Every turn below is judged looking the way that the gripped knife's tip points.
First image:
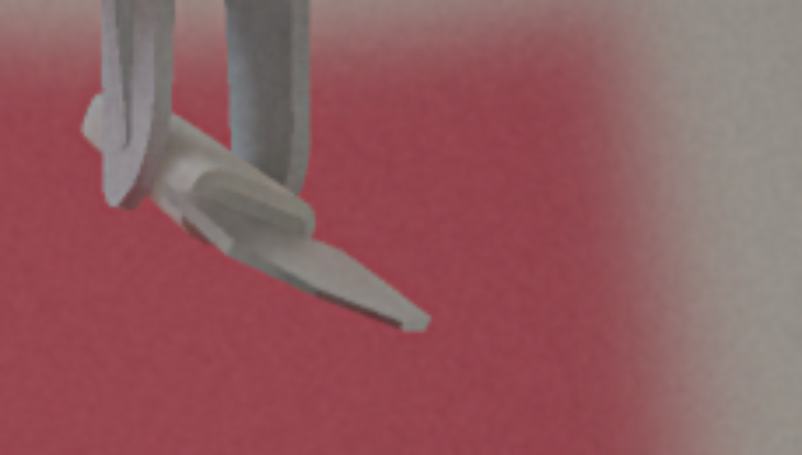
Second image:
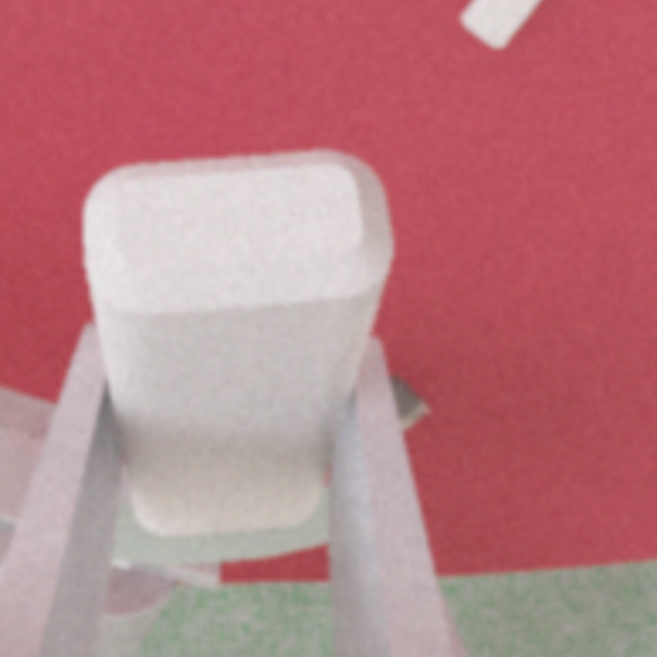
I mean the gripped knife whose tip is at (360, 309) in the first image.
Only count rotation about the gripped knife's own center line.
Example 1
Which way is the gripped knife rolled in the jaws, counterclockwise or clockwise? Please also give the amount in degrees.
counterclockwise, 8 degrees

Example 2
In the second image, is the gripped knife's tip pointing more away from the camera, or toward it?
away
